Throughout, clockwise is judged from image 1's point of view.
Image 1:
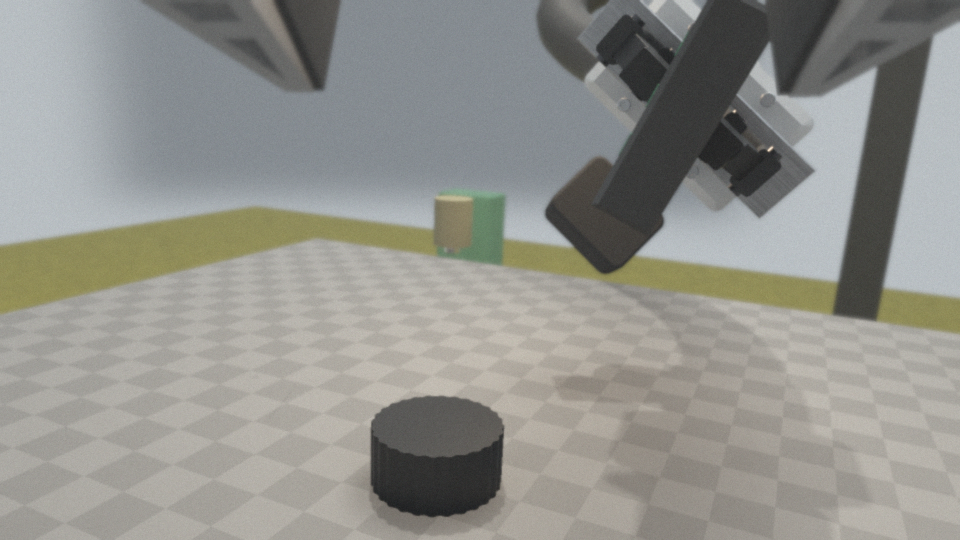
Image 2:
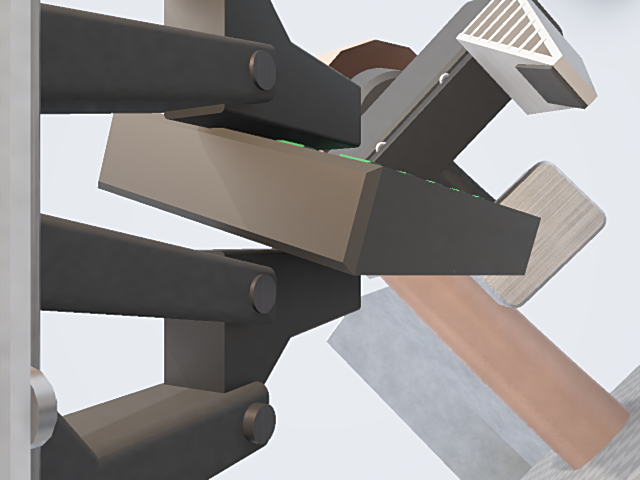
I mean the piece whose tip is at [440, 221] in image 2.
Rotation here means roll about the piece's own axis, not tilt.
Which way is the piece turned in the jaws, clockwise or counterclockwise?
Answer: counterclockwise
